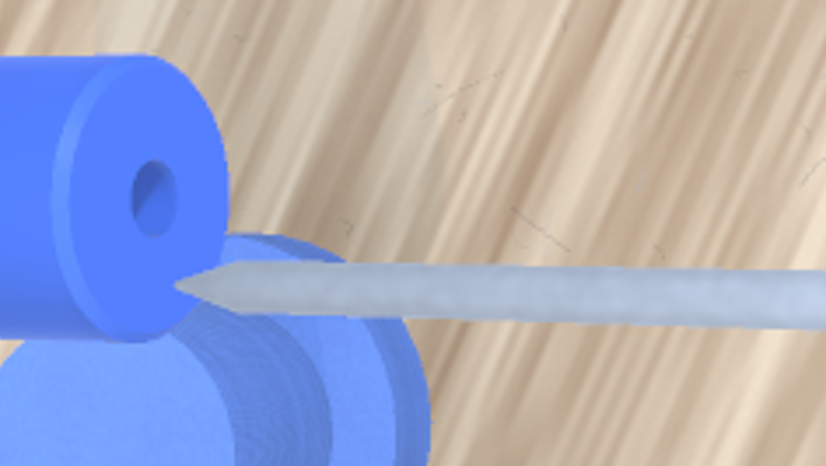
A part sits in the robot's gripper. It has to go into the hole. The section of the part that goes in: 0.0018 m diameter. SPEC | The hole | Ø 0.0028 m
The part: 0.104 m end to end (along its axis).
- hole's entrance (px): [154, 198]
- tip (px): [176, 285]
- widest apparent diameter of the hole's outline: 78 px
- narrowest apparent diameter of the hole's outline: 46 px
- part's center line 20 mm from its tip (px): [697, 297]
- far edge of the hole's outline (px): [177, 199]
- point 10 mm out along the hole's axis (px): [402, 200]
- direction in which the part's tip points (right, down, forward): [-0.93, 0.01, 0.38]
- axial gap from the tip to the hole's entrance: 2 mm
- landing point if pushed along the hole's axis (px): [117, 283]

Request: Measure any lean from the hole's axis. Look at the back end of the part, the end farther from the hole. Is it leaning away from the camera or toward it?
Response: Toward it

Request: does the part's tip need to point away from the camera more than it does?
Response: no
